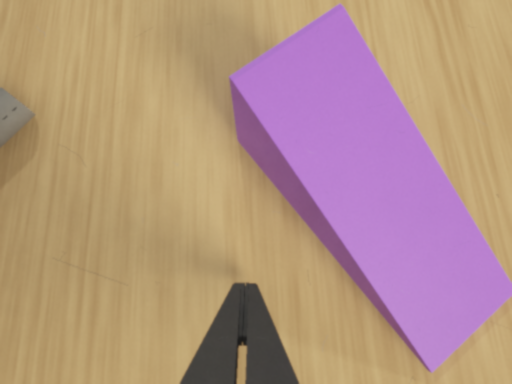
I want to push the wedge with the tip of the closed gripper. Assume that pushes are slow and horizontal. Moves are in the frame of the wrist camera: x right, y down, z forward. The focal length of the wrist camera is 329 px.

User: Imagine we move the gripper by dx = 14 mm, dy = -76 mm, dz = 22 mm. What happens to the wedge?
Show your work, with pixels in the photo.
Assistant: The push goes from (245, 286) to (276, 104).
In the photo, it goes mostly up.
The center of mass is at (347, 167). Projected to the push's height, it's at (340, 176).
The push's line passes left of the center of mass.
Pushing up, left of the center of mass, turns it clockwise.
Answer: It slides, and turns clockwise by about 20° (seen from above).
